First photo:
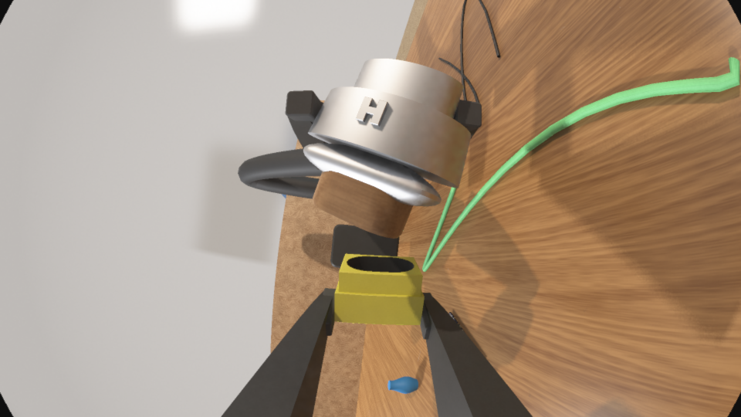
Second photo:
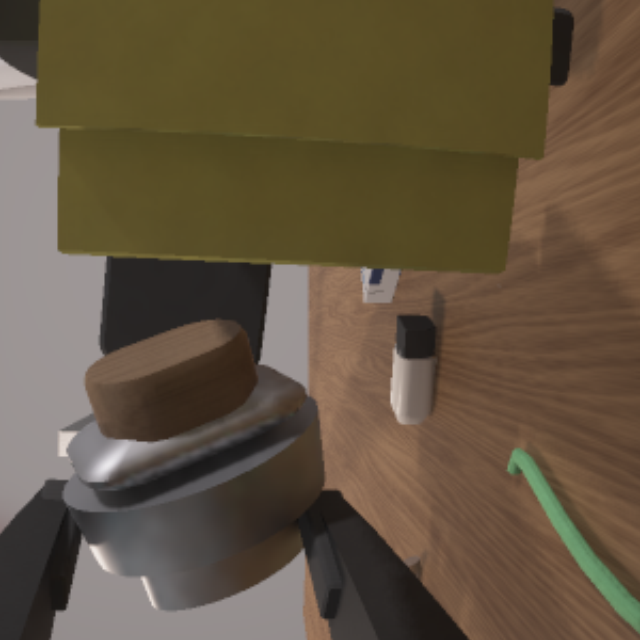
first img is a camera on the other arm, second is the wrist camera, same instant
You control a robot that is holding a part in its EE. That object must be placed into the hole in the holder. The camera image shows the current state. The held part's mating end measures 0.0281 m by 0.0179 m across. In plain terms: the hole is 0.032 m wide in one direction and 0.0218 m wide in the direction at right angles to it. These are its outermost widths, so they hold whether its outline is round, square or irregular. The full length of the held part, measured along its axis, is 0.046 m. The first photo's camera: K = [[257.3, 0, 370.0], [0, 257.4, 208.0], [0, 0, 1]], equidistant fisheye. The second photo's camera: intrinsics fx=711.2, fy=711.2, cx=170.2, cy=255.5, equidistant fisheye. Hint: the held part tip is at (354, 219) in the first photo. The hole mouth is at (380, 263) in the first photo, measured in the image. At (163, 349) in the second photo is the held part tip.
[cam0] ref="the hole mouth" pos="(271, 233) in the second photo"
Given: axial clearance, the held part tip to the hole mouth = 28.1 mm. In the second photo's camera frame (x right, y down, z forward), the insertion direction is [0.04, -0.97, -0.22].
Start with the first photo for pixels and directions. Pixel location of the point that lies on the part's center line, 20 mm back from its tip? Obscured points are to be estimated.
(380, 153)

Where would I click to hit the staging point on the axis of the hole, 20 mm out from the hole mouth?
(383, 222)

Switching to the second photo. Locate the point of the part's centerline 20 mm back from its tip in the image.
(194, 454)

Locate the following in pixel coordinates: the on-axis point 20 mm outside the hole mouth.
(255, 426)

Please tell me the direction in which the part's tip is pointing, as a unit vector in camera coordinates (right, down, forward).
[-0.27, -0.94, -0.20]

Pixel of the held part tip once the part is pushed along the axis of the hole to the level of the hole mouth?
(170, 176)

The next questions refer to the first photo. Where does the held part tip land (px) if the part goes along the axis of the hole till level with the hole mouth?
(351, 306)

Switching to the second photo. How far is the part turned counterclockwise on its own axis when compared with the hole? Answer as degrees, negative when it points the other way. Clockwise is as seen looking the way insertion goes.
-21

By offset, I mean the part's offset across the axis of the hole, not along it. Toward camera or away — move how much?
42.4 mm toward the camera.

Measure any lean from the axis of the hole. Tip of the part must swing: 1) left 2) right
2

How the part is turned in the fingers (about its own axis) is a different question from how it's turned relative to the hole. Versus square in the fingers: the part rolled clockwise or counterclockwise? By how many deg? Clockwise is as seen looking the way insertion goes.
20° clockwise

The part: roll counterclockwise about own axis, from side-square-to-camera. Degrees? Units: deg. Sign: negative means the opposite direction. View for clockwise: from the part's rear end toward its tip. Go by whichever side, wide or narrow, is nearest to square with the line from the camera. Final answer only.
-14

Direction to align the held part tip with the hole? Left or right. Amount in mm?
12.1 mm right

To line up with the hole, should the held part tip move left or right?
Right
